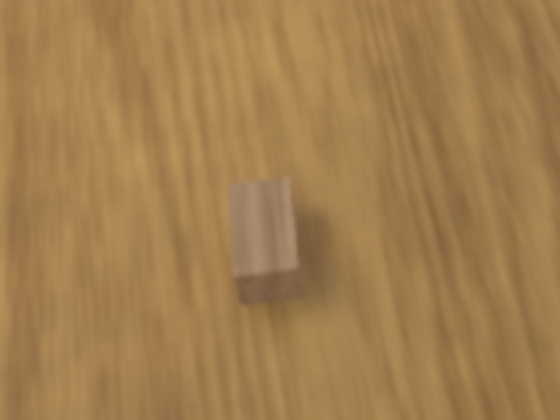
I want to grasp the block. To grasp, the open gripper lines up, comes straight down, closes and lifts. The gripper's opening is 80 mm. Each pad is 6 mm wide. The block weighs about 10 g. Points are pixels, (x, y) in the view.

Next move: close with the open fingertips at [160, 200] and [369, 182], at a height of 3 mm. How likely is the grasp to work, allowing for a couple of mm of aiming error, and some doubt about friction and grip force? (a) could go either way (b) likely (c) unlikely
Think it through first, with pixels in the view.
Way in: clear.
Between the pads: nothing. They close 4 mm to the side of it.
Answer: c
